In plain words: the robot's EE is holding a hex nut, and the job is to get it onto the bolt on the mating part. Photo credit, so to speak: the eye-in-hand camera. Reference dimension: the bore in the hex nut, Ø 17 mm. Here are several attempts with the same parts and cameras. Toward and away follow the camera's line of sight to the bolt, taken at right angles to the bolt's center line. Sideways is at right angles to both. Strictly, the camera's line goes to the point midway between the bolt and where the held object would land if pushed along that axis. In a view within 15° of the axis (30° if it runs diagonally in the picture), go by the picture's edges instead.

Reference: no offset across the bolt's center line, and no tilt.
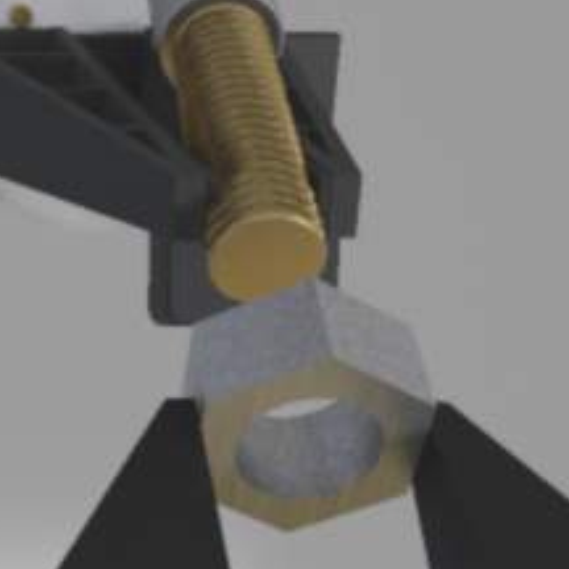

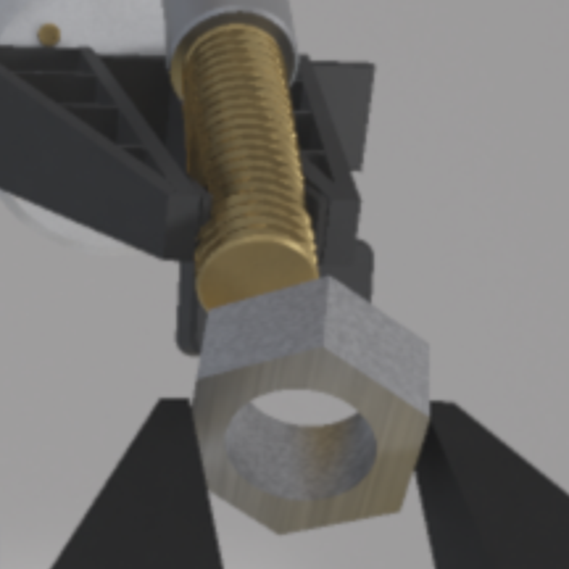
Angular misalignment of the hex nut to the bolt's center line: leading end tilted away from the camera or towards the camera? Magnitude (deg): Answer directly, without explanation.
5 degrees away
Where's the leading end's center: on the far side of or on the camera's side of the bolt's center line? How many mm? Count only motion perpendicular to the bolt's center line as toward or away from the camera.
3.0 mm to the far side
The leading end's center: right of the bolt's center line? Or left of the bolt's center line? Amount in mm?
4.6 mm right
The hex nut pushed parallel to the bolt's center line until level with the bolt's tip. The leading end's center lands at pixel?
(296, 298)

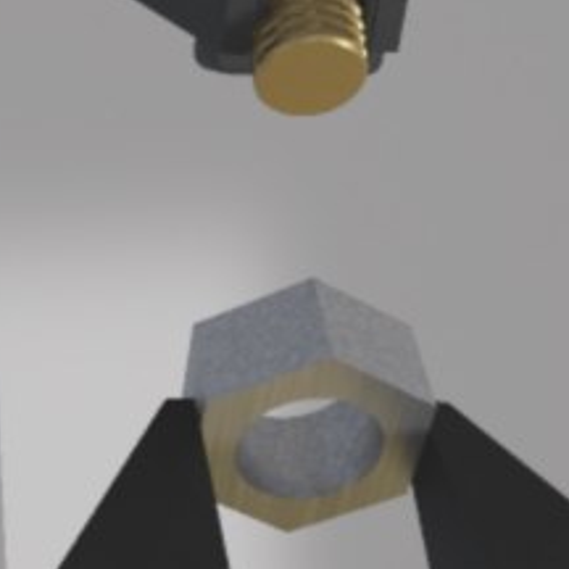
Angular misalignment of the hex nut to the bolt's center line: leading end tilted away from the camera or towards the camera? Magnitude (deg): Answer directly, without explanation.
12 degrees away
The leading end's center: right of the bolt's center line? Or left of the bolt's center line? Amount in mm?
6.4 mm left
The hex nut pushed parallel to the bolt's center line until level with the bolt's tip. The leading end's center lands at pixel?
(263, 84)

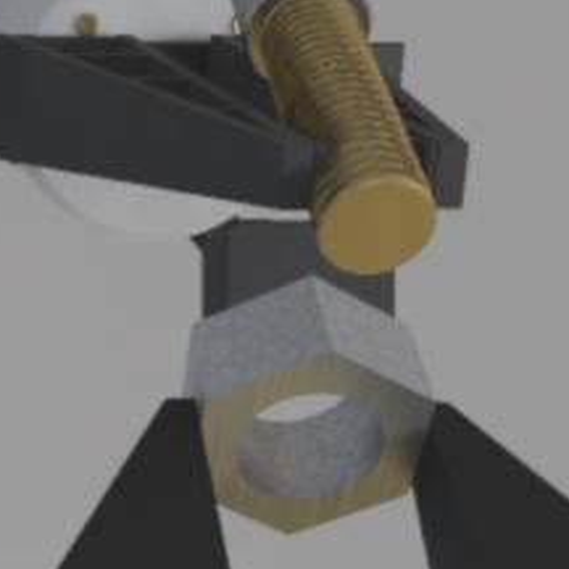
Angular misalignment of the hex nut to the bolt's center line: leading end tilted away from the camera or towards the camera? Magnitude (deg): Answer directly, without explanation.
0 degrees
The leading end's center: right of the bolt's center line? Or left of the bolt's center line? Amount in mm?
15.1 mm left
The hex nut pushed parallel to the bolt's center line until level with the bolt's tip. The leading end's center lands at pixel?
(263, 261)

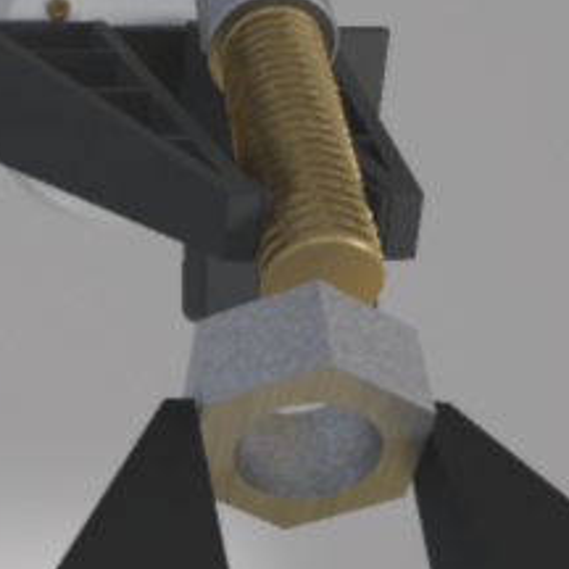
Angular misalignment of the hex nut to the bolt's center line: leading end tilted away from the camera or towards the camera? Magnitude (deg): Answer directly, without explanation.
1 degree towards
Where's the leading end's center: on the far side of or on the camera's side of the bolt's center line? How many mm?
1.0 mm to the far side
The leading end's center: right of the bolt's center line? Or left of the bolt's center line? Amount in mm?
5.3 mm left
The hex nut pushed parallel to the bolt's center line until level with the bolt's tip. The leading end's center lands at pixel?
(282, 300)

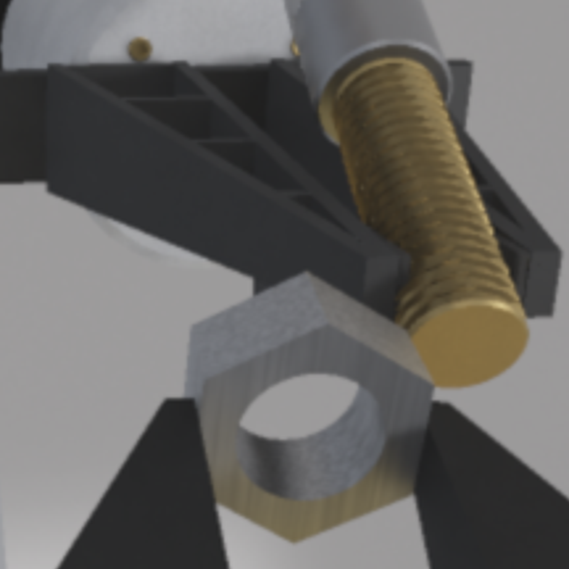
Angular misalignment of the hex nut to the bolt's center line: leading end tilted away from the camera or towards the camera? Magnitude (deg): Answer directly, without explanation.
15 degrees away
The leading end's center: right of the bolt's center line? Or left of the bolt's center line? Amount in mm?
21.1 mm left
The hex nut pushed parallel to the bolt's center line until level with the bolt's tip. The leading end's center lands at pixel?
(283, 349)
